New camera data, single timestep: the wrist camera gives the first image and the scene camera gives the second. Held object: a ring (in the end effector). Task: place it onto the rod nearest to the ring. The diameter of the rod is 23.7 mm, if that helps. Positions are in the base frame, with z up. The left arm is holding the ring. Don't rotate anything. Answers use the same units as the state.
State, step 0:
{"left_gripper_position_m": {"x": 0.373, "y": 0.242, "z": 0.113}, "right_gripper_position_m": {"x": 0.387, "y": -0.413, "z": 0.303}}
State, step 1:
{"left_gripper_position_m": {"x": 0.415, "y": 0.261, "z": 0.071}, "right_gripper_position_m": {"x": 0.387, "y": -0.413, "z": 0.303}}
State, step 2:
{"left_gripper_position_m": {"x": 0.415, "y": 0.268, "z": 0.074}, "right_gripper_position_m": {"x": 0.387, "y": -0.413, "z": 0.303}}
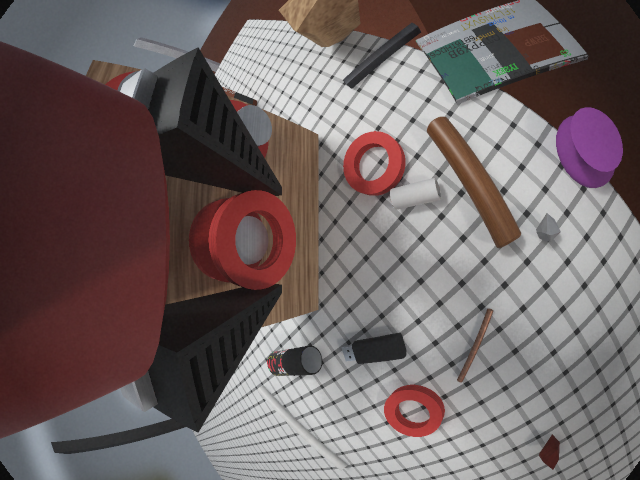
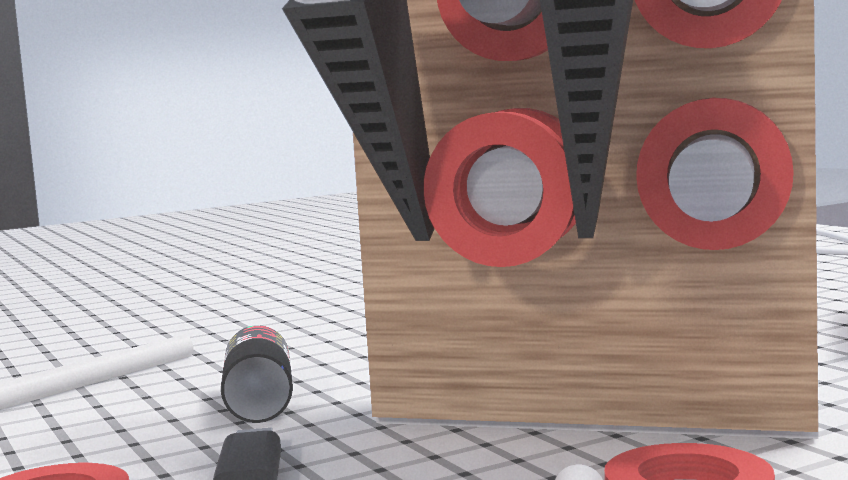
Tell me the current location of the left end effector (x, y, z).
{"x": 0.415, "y": 0.268, "z": 0.074}
